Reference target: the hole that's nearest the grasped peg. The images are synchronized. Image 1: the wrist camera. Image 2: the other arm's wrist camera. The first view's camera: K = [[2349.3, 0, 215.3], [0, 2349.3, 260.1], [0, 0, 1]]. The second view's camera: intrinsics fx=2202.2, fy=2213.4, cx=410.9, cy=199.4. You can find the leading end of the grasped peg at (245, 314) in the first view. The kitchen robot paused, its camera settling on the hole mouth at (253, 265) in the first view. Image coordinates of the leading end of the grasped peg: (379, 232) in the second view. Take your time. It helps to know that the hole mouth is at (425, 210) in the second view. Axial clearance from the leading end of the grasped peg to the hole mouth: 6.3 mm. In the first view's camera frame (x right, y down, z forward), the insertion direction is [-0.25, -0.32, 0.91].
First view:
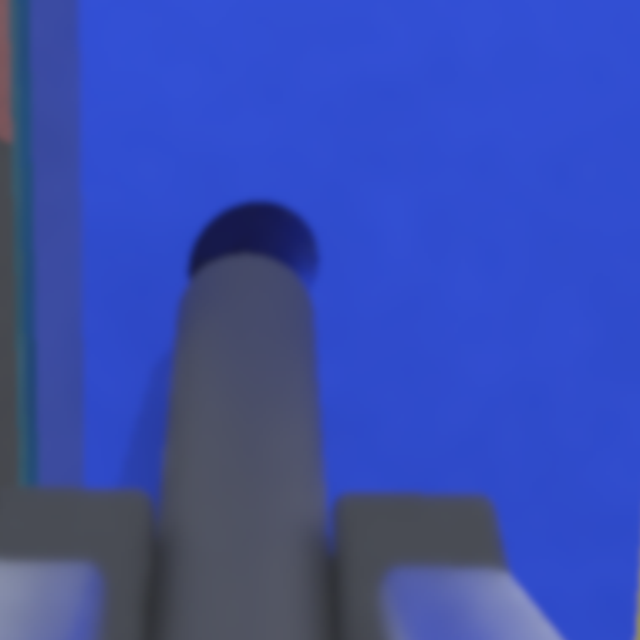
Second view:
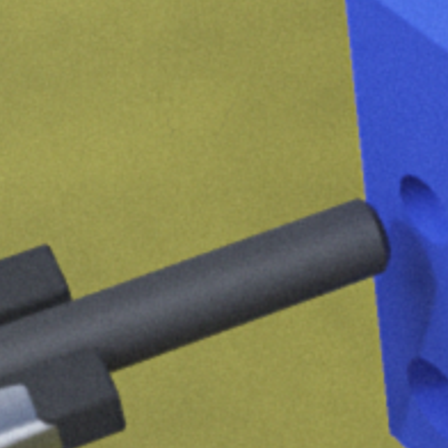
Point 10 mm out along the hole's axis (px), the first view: (288, 308)
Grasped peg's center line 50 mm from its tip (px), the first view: (241, 628)
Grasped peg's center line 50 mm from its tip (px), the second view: (23, 361)
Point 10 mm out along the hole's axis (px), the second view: (367, 246)
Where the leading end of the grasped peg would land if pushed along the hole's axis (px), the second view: (414, 210)
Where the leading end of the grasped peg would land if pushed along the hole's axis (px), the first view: (225, 287)
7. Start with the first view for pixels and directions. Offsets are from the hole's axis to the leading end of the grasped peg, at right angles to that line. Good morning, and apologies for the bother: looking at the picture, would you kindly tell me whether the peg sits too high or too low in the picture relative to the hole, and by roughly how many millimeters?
Too low, by 2 mm
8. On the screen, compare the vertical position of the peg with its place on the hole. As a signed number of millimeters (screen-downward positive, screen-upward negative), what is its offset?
+2 mm
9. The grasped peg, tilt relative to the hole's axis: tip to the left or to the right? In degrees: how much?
Right, 15°
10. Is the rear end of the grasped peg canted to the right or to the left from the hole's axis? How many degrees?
Left, 15°
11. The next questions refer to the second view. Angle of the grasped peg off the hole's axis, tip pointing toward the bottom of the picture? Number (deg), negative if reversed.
12
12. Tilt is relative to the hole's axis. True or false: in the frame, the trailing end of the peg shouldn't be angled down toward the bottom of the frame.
False
